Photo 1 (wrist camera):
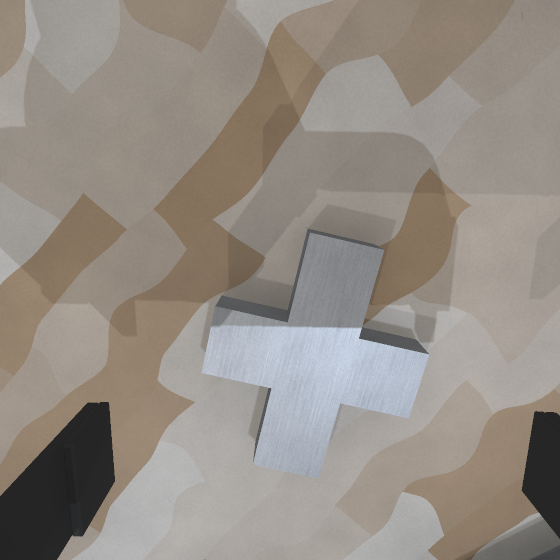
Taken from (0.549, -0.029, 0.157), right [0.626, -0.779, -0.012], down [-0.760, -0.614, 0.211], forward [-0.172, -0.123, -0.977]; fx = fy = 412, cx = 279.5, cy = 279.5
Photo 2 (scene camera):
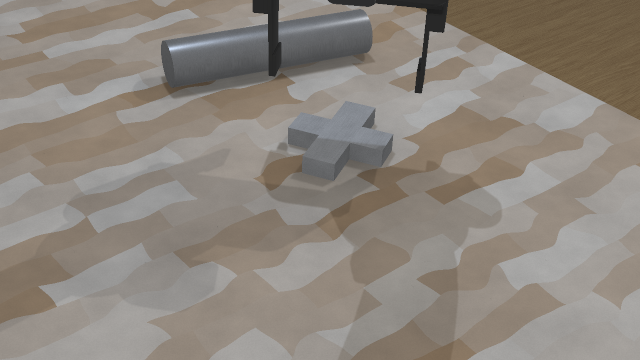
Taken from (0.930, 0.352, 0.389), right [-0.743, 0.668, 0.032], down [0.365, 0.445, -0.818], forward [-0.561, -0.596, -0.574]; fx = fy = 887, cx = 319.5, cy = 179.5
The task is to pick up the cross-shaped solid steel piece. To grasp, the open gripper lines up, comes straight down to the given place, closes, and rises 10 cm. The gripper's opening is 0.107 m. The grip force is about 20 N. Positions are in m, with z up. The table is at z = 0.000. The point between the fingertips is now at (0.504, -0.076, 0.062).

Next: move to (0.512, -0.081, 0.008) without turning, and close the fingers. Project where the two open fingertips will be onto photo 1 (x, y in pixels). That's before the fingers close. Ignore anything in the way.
(193, 351) and (471, 357)

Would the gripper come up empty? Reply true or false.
false

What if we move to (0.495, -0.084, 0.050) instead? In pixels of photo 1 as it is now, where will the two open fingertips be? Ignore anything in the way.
(135, 453) and (500, 461)

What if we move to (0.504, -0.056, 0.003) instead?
(131, 323) and (403, 328)
